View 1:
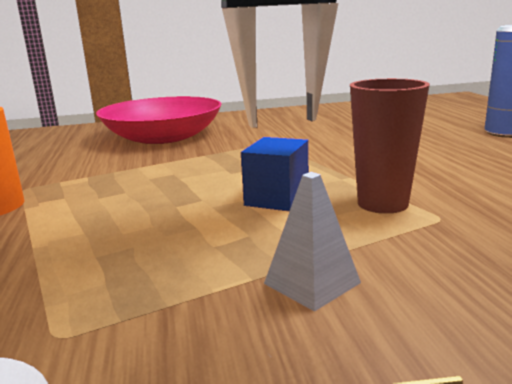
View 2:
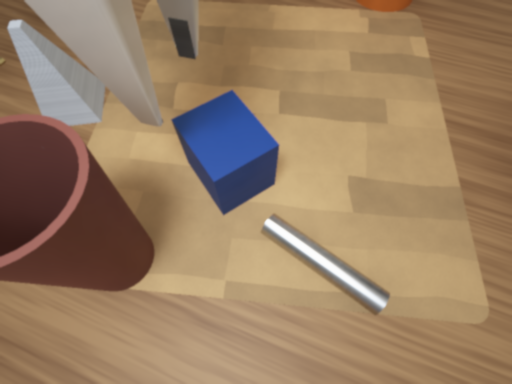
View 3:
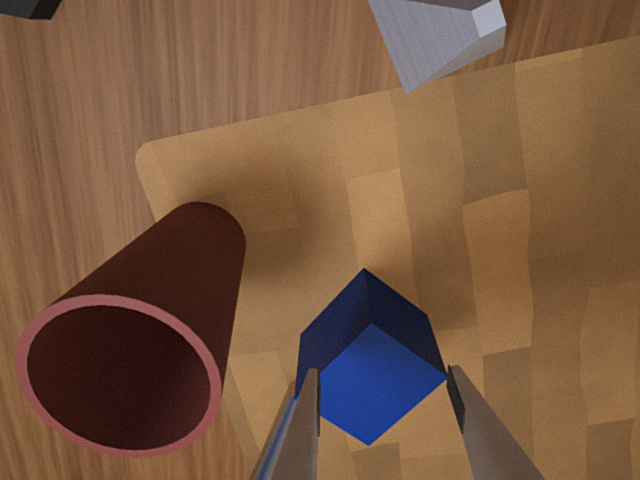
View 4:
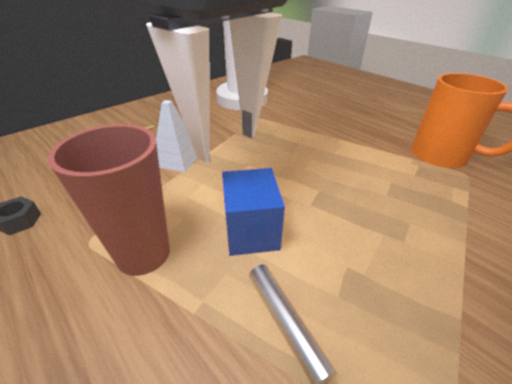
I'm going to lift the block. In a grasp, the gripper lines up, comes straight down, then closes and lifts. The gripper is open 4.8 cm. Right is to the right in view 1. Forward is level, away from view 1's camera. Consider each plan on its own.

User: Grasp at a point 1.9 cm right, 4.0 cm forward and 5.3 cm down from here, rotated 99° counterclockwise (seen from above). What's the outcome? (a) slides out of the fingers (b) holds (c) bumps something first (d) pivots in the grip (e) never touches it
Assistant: a

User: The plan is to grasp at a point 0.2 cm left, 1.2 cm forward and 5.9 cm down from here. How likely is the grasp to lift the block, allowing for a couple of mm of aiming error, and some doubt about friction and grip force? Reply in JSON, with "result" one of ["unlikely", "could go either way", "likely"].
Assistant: {"result": "unlikely"}

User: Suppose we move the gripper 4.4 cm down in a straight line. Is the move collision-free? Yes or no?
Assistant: Yes
